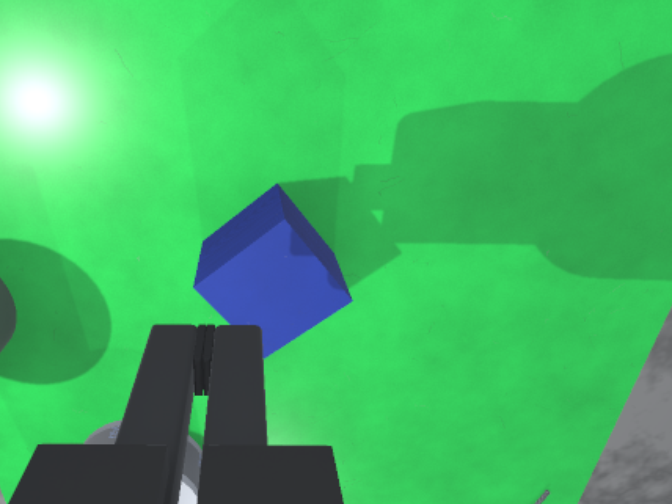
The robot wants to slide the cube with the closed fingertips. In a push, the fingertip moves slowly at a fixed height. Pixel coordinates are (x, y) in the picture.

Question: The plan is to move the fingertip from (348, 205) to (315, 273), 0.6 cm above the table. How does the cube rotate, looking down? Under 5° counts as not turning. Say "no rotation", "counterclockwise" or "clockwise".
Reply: clockwise
